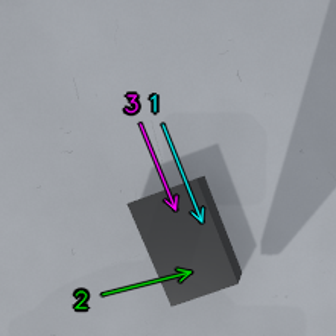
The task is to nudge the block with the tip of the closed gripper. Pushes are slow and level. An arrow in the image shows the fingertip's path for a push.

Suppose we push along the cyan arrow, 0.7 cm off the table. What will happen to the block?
It slides, and turns clockwise by about 20° (seen from above).

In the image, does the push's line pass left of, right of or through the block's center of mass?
Right of it

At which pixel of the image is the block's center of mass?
(188, 240)

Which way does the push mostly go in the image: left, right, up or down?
down

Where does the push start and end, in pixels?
From (162, 124) to (201, 221)
